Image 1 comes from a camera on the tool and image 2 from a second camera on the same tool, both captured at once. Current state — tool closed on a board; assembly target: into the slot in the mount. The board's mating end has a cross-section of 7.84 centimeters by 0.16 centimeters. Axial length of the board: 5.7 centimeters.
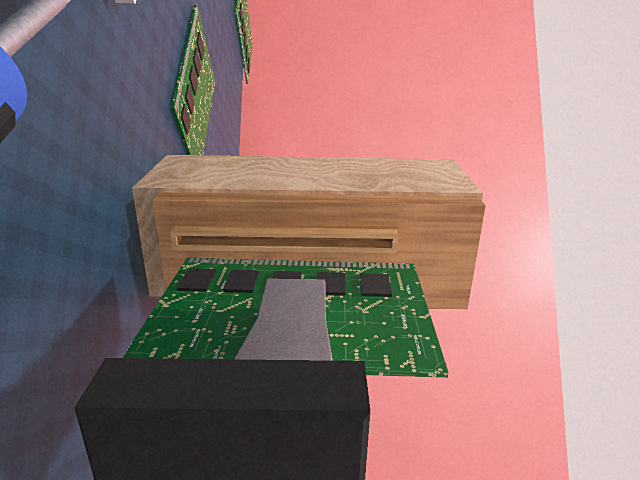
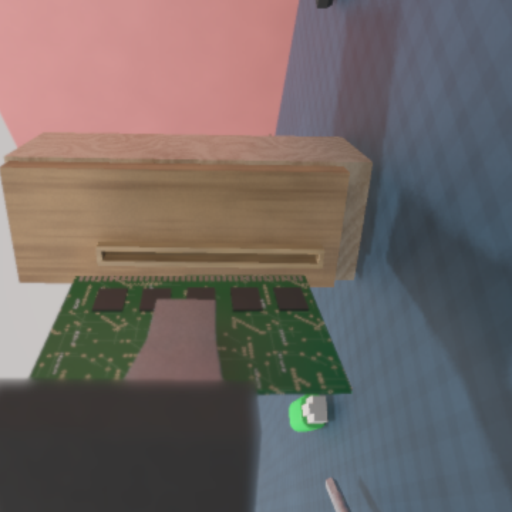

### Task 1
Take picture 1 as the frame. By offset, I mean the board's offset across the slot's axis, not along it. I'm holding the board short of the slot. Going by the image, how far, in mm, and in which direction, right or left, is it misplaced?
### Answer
6 mm, right
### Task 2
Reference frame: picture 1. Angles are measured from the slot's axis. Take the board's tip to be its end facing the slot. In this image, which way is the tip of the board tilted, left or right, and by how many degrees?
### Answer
Right, 2 degrees
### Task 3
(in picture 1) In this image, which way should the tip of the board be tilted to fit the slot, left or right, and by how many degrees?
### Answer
Left, 2 degrees
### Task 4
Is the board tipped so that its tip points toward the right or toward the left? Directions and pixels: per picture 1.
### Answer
Its tip points toward the right.
